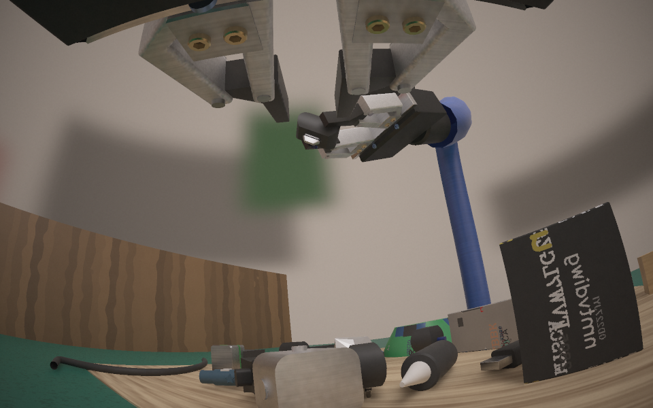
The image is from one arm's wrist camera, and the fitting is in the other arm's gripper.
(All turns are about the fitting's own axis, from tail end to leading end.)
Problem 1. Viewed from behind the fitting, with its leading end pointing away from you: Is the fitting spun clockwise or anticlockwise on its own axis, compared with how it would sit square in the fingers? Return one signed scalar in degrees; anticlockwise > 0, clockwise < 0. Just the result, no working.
-24
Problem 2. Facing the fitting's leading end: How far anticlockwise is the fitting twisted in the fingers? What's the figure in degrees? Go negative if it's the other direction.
24
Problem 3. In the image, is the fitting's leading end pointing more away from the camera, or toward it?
Toward
